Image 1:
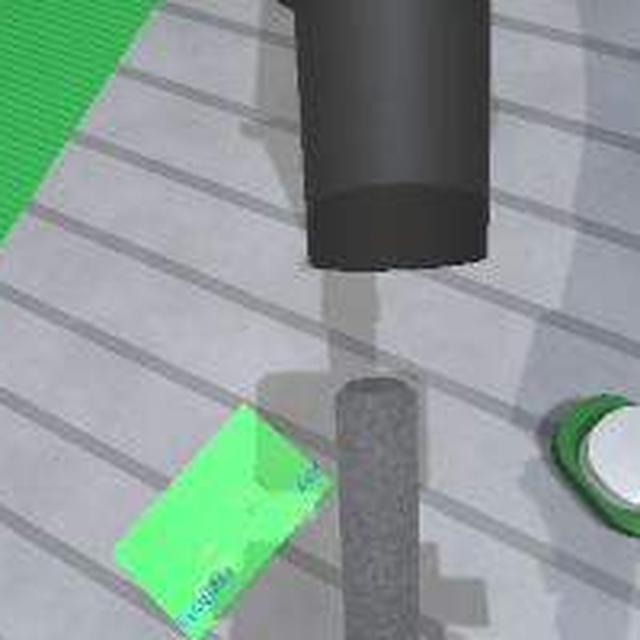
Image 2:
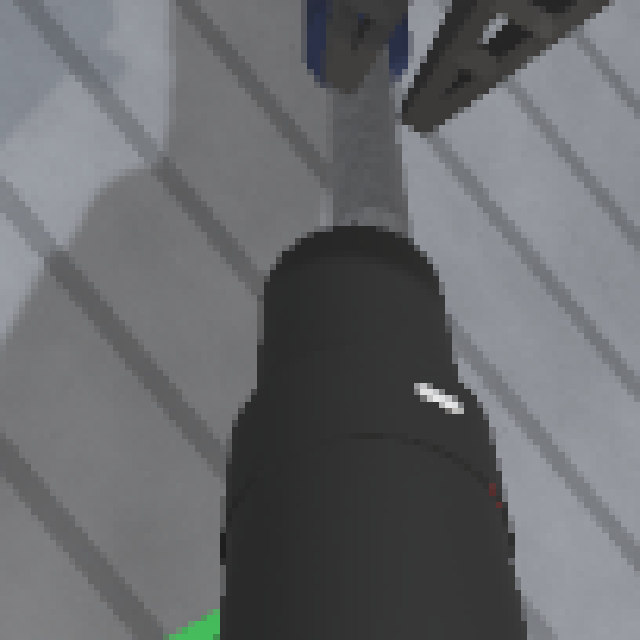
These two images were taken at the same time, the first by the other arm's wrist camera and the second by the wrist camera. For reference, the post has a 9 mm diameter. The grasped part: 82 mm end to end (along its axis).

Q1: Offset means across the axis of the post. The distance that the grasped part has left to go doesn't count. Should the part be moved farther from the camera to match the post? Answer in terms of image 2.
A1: Yes

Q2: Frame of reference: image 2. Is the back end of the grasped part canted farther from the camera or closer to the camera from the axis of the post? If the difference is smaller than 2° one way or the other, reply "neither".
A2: neither

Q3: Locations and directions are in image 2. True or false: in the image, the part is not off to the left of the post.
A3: False
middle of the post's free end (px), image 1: x=375, y=385
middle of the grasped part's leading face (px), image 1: x=397, y=261
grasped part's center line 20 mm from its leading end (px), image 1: x=391, y=45
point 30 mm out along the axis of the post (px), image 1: x=367, y=81
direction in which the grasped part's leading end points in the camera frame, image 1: [0.06, 0.96, 0.27]
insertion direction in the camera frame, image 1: [0.05, 0.96, 0.27]
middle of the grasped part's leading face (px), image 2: x=352, y=303
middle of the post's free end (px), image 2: x=372, y=250
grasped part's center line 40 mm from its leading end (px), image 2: x=368, y=586
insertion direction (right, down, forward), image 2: [0.01, -0.46, 0.89]
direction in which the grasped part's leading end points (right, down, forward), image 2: [0.00, -0.46, 0.89]
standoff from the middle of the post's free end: 13.0 mm
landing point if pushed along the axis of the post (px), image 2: x=350, y=242
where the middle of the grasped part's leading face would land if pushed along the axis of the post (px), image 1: x=399, y=383

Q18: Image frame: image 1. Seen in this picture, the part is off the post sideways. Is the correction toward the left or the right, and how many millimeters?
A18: Toward the left, 2.5 mm

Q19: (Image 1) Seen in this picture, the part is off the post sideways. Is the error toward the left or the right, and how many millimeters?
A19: Toward the right, 2.5 mm
